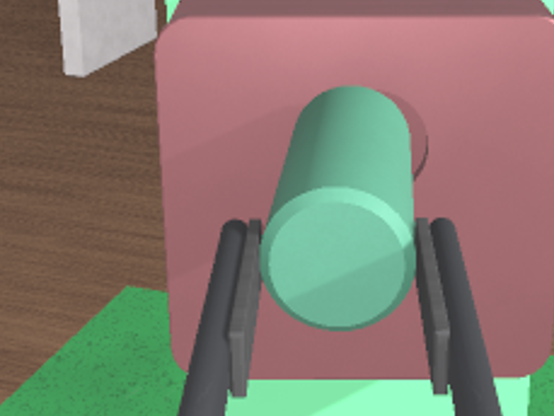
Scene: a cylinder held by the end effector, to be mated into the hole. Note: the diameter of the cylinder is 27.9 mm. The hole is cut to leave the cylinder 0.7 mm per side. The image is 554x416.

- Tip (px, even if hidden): (351,139)
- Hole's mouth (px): (368,146)
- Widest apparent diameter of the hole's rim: 120 px
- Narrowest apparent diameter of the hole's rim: 112 px
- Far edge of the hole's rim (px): (371,201)
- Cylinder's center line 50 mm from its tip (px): (342,219)
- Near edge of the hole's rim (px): (364,89)
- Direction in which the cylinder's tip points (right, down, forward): [0.04, -0.28, 0.96]
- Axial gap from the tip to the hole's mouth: 2.9 mm
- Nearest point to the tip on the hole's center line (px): (368,150)
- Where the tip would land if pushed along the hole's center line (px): (351,135)
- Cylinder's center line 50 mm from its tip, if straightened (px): (355,229)
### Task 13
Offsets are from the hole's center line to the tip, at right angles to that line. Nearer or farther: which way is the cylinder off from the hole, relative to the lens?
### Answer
Nearer
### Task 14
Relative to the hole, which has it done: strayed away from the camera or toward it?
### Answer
toward
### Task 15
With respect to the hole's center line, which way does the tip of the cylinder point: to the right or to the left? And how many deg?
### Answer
Right, 2.8°
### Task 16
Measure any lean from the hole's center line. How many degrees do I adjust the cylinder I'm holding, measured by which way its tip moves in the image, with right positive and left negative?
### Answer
-2.8°
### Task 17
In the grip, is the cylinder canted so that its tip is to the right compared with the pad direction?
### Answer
Yes
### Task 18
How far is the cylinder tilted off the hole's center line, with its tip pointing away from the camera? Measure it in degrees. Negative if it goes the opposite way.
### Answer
2.5
